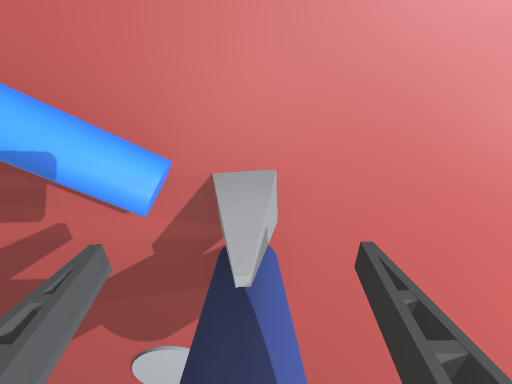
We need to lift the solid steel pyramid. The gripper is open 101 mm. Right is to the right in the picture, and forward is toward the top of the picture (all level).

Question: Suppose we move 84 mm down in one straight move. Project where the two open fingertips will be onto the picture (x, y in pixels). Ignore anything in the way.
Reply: [166, 167] and [315, 166]

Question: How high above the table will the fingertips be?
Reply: -10 mm

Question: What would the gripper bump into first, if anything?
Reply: The rod

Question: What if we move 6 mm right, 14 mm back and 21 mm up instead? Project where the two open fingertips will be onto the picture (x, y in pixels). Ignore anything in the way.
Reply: [108, 327] and [386, 324]
